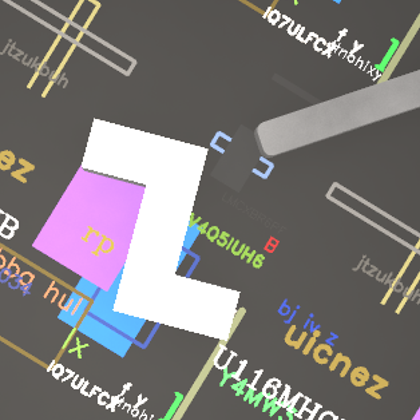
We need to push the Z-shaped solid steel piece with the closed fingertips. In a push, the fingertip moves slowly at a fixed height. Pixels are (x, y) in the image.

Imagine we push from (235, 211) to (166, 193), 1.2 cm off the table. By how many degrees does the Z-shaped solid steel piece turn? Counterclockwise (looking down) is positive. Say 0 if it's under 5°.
20
